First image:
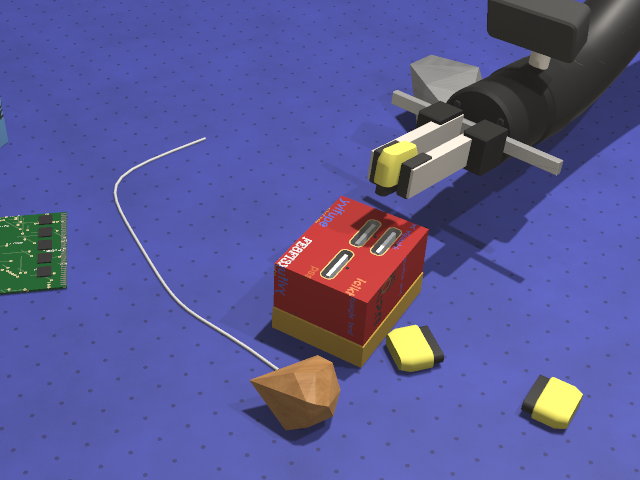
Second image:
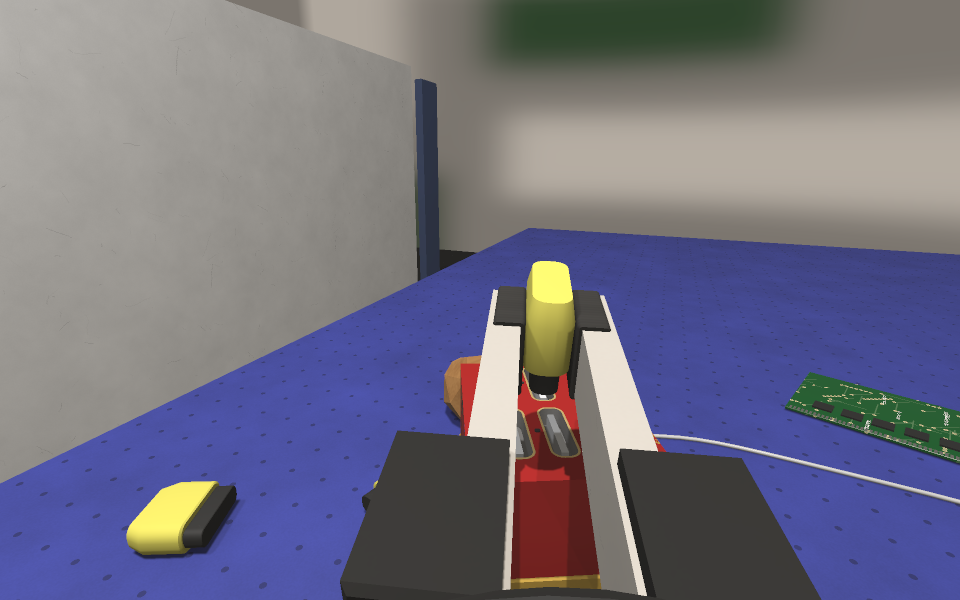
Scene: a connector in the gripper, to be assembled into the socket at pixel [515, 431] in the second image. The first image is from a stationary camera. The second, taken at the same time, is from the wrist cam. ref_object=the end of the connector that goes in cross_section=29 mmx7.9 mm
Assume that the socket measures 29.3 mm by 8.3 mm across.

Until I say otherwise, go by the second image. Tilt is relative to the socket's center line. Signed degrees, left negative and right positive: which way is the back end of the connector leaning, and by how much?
+2°
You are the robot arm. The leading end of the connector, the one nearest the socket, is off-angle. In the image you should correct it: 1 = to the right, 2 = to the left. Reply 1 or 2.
1
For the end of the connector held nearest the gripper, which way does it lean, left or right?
right
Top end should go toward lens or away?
away
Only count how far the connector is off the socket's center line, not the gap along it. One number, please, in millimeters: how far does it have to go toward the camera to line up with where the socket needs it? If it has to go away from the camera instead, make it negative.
-11 mm
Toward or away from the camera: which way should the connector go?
Away from the camera
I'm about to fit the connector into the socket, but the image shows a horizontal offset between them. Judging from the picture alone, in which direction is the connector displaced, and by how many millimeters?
Right, 8 mm.
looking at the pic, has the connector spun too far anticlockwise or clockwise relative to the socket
clockwise
